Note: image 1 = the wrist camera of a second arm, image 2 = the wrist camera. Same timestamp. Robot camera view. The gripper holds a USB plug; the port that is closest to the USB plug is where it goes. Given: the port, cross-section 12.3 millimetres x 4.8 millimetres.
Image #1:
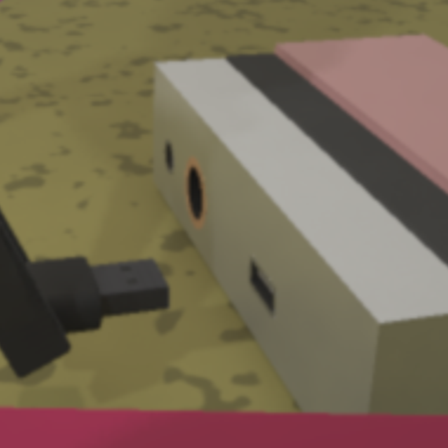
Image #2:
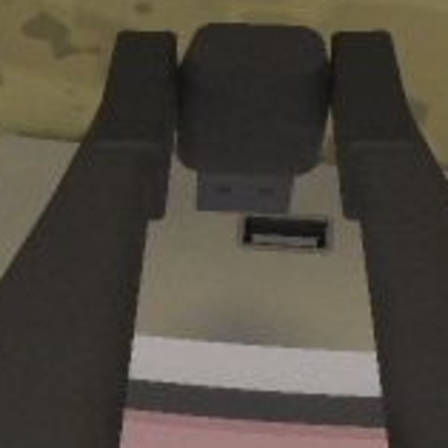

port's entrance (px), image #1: (262, 286)
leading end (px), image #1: (161, 282)
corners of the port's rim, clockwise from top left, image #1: (251, 259), (274, 290), (272, 313), (250, 281)
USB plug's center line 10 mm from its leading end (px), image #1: (104, 290)
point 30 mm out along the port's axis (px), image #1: (104, 306)
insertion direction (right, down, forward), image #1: [0.96, -0.11, 0.26]
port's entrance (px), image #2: (285, 232)
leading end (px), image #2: (242, 199)
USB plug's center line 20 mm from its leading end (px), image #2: (251, 111)
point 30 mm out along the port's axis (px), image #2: (297, 121)
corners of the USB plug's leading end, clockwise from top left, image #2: (196, 182), (288, 186), (288, 215), (195, 211)
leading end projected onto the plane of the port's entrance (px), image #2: (238, 270)
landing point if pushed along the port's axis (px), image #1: (276, 268)
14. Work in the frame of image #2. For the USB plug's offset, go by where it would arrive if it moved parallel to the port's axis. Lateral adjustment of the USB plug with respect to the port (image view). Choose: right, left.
Right
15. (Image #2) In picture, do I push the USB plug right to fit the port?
Yes
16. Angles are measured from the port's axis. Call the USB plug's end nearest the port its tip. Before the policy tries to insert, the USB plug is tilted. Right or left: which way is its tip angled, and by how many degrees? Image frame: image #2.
Left, 2 degrees
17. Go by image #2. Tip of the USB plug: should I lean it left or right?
Right.
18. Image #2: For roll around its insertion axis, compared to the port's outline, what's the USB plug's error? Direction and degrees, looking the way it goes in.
Counterclockwise 4°
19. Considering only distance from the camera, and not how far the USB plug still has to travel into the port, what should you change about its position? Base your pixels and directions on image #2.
Move it farther from the camera
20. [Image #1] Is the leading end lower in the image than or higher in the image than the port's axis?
higher
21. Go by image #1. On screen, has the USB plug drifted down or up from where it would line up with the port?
Up
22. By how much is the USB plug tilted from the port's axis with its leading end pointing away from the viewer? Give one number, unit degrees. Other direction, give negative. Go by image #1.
-2
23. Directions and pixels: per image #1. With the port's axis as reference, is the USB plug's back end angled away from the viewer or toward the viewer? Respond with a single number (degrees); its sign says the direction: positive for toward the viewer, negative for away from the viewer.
-2
